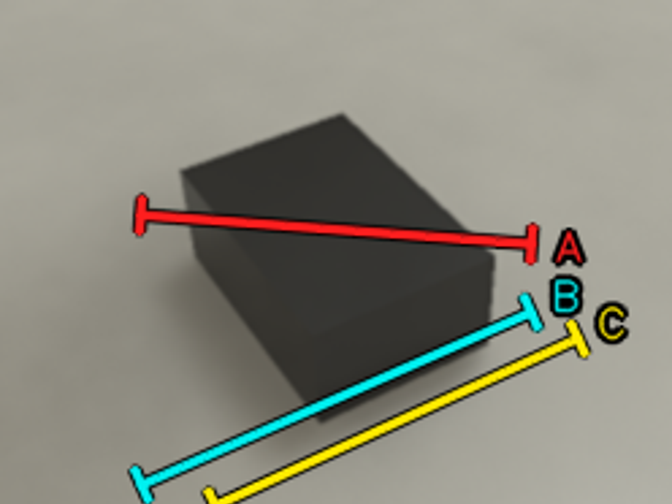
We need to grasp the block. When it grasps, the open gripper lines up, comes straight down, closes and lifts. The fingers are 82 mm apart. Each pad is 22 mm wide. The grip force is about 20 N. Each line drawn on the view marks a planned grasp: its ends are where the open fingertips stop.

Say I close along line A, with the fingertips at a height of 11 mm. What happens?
It's held firmly, and lifts cleanly.
